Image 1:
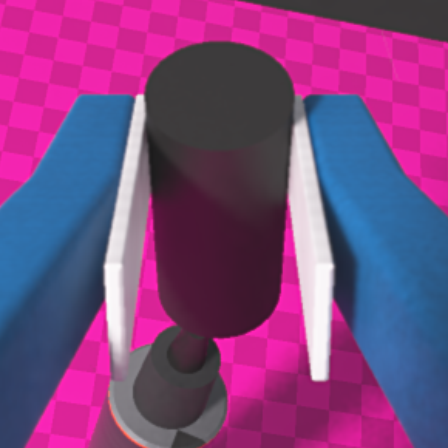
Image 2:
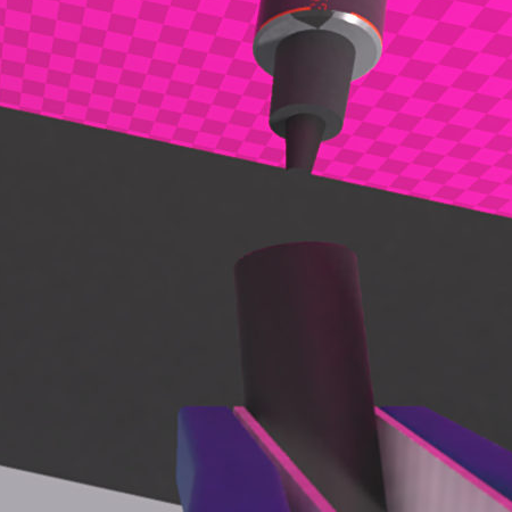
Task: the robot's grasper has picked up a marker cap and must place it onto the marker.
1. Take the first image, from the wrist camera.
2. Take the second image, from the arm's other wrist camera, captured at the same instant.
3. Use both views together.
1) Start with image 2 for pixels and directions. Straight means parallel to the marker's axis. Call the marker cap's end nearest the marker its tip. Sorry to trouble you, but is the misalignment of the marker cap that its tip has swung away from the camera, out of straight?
No
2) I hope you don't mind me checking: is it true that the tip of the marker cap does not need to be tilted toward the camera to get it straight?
Yes
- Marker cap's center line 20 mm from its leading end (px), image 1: (219, 186)
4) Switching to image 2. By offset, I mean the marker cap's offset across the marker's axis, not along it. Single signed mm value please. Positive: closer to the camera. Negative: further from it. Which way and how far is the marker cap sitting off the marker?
2.1
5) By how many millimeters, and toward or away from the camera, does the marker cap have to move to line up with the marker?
2.1 mm away from the camera.
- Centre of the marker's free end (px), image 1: (198, 327)
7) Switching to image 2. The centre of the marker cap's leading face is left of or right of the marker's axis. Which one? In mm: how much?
0.9 mm right
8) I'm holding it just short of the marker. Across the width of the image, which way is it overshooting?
To the right.
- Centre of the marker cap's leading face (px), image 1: (219, 286)
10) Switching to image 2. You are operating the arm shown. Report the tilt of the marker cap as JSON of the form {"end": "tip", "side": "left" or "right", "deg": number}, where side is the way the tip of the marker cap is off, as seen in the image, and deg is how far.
{"end": "tip", "side": "left", "deg": 12}
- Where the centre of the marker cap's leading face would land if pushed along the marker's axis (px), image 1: (195, 342)
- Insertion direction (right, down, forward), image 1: [-0.22, 0.60, 0.77]
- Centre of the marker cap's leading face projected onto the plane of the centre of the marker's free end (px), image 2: (306, 166)
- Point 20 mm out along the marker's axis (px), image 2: (280, 305)
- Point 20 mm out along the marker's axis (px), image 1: (232, 248)
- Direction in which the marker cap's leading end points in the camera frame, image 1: [0.00, 0.64, 0.77]
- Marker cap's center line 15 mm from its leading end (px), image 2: (304, 373)
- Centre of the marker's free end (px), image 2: (298, 173)
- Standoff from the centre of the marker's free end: 14.5 mm
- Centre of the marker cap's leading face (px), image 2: (293, 261)
